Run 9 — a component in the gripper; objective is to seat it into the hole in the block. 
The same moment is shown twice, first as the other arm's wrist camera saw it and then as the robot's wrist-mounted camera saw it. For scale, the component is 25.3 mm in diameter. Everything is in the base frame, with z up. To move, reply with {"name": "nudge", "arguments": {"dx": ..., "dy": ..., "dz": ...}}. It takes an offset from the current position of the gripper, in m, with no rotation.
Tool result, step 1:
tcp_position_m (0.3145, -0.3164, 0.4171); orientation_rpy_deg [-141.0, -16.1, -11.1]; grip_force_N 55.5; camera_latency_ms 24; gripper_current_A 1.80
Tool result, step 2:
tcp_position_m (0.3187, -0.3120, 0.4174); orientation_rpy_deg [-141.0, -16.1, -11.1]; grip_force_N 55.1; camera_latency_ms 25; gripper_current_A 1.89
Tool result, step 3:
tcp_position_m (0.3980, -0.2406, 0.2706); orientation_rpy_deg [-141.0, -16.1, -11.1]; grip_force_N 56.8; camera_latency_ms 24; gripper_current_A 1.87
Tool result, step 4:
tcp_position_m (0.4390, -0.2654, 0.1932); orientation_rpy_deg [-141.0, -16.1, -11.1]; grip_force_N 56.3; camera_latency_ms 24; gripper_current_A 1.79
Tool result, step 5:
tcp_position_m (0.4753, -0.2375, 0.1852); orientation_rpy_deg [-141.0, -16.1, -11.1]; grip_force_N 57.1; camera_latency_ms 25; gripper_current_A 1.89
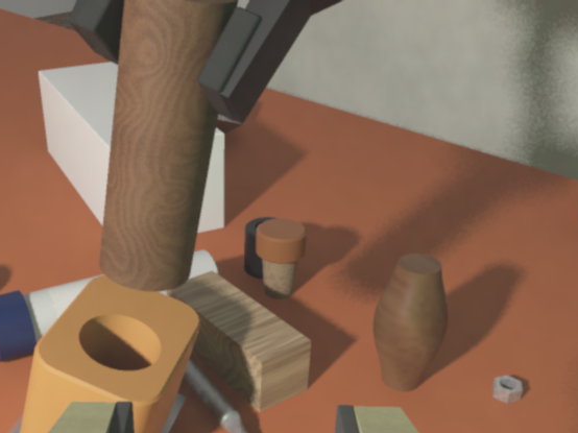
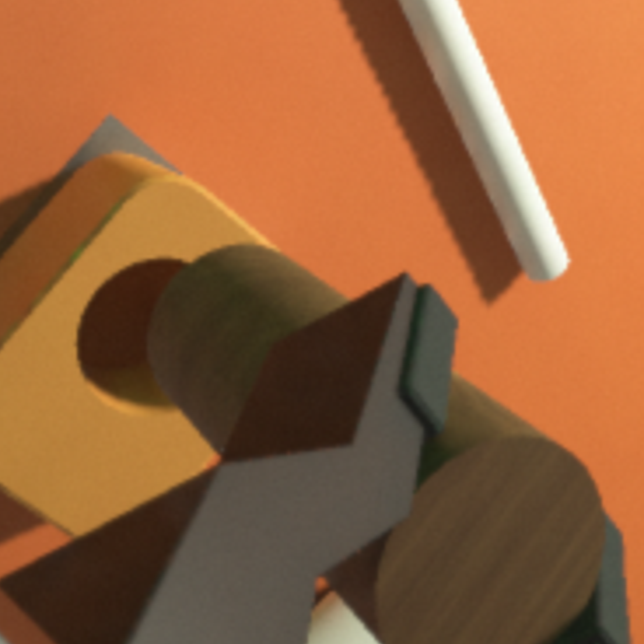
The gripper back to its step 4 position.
{"name": "nudge", "arguments": {"dx": -0.0363, "dy": -0.0279, "dz": 0.0080}}

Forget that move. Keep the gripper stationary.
{"name": "nudge", "arguments": {"dx": 0.0000, "dy": 0.0000, "dz": 0.0000}}
